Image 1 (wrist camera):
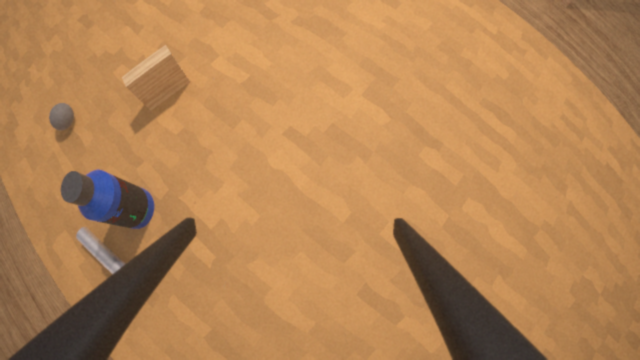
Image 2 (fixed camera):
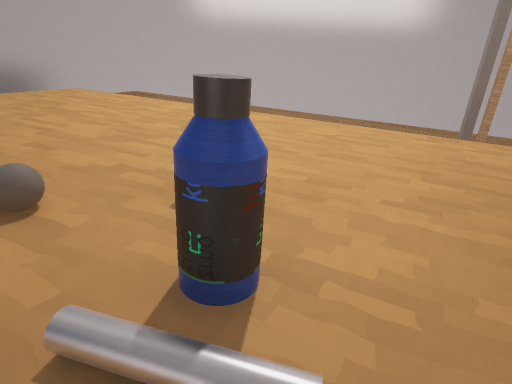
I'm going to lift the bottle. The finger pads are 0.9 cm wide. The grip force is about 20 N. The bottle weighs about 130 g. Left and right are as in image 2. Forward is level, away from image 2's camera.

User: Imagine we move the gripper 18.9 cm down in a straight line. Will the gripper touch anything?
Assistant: No
